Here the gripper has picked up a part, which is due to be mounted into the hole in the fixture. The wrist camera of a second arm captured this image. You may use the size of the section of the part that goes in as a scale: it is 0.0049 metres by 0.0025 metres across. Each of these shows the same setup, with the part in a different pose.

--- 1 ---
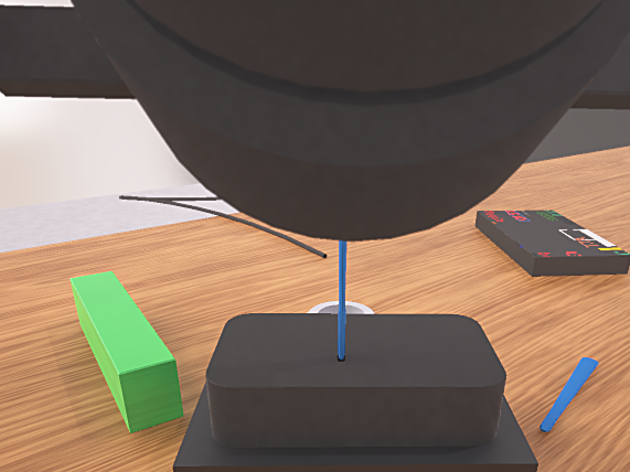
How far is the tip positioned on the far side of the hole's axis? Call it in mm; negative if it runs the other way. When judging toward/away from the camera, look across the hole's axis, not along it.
0.0
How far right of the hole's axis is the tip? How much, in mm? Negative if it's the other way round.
0.0
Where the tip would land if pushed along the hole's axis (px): (341, 358)

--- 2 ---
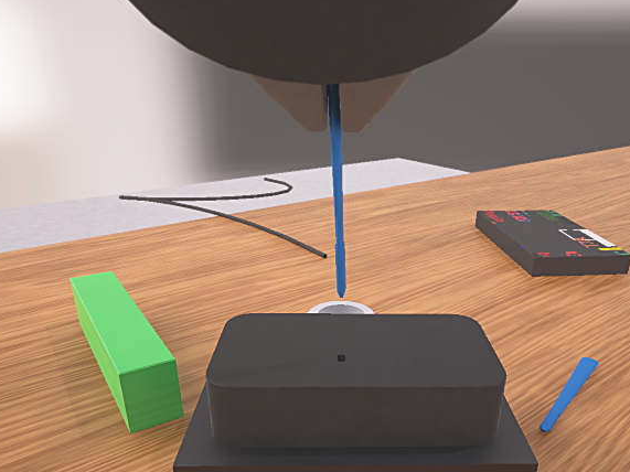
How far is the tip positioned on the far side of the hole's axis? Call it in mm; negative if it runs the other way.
-0.1
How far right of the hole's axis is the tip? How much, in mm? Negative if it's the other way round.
-0.1
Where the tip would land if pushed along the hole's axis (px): (341, 358)

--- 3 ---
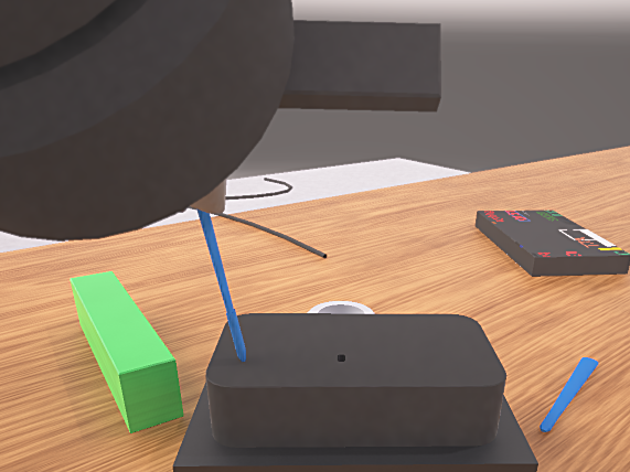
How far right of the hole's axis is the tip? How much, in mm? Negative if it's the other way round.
-33.6
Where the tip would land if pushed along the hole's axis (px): (243, 361)

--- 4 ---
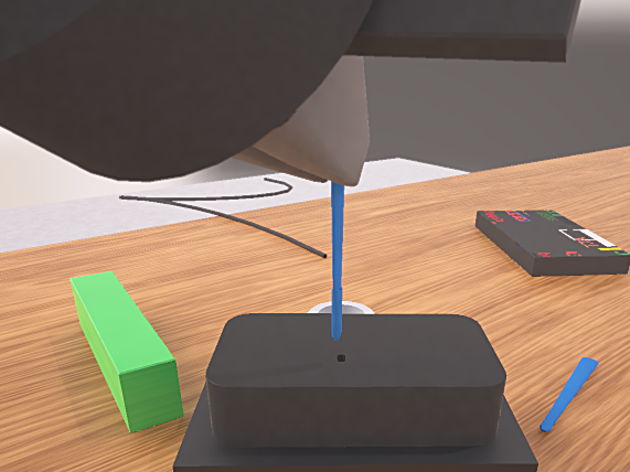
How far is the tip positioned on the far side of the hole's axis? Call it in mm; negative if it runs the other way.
-3.6
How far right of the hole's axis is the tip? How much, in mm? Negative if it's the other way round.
-1.7
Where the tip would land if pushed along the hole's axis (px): (336, 363)

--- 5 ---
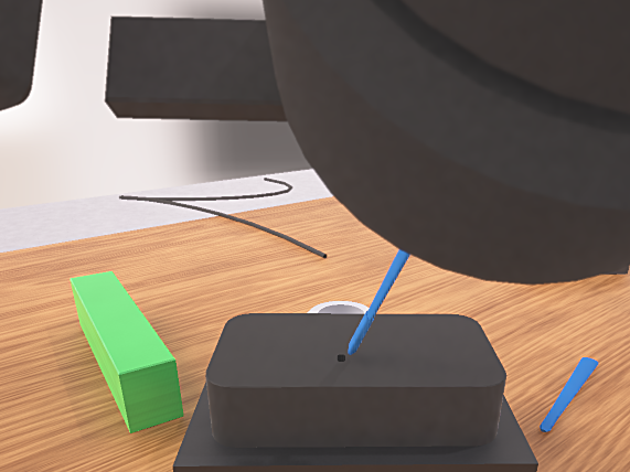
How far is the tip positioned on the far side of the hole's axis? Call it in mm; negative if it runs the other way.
0.3
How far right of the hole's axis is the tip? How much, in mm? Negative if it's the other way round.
2.9
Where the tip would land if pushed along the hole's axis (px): (349, 357)
